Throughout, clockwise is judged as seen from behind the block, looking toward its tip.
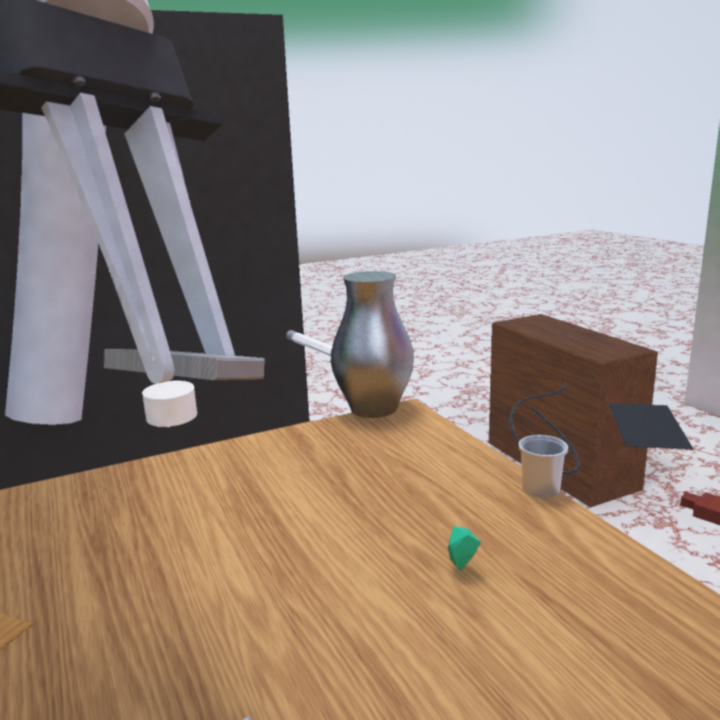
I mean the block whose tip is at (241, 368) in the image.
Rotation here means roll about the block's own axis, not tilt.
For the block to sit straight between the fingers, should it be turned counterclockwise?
No
